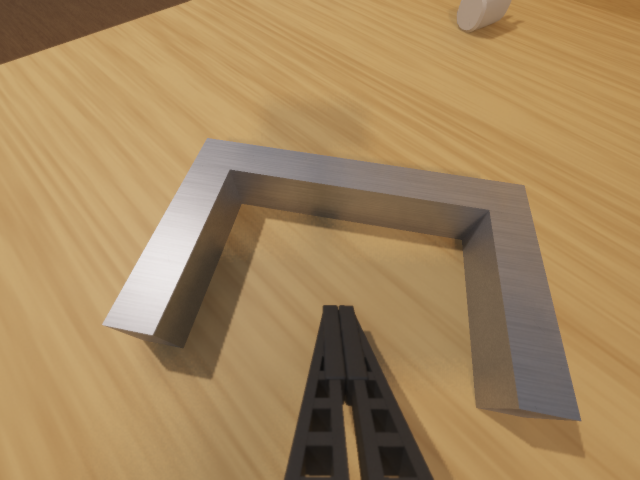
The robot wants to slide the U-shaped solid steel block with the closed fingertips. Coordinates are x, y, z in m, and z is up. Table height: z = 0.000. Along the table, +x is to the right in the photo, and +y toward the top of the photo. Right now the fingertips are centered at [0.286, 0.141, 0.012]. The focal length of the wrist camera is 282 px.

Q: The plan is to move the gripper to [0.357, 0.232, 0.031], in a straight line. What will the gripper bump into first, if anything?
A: The U-shaped solid steel block

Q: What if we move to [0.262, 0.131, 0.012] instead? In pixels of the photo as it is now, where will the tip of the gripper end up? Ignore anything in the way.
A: [278, 340]

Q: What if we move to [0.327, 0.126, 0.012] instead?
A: [443, 353]
